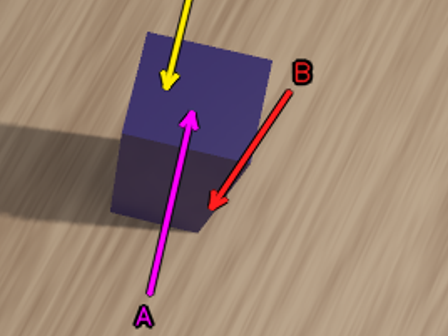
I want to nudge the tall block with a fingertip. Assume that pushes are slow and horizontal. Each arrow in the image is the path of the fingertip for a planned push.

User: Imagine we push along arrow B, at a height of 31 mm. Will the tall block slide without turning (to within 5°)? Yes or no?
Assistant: No

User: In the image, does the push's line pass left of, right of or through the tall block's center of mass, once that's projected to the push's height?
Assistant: Right of it

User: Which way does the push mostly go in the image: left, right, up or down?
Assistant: down
